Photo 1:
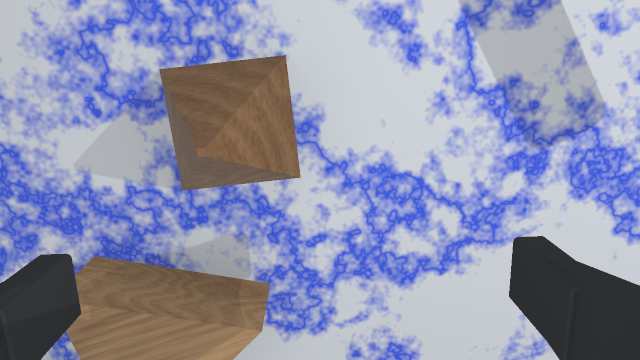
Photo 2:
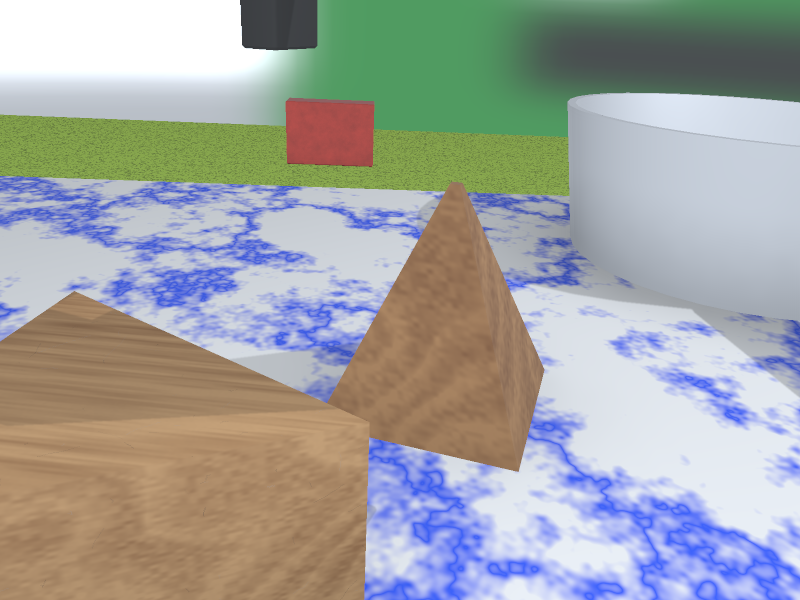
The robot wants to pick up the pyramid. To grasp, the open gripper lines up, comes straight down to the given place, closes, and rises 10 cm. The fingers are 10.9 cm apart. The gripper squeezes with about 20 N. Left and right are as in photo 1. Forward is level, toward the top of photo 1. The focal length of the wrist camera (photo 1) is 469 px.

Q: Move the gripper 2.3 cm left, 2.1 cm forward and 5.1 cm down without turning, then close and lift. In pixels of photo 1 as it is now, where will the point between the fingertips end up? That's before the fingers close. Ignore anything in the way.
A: (232, 153)

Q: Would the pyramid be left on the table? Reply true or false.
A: false
